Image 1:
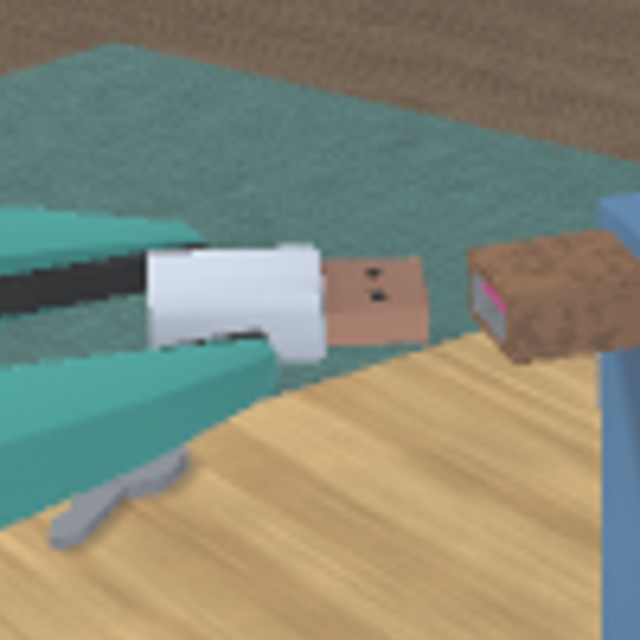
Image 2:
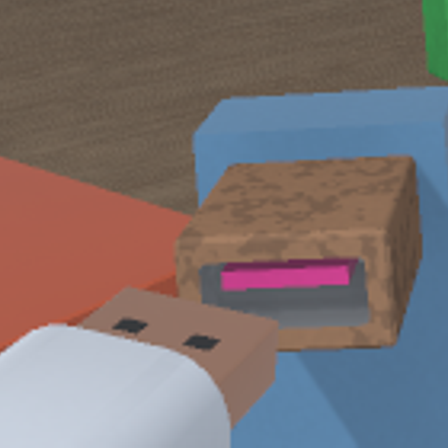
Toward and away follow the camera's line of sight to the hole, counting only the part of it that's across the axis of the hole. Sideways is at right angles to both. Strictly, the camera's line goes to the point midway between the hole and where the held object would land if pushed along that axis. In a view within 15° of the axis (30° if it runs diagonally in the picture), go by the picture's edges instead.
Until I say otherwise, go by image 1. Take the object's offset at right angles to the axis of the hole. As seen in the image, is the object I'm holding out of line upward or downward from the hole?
upward

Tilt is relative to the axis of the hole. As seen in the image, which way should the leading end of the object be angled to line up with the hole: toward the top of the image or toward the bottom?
top

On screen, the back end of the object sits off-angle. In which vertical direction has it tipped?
Up

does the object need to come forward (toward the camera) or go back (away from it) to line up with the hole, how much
forward, 4.4 mm

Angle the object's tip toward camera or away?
away
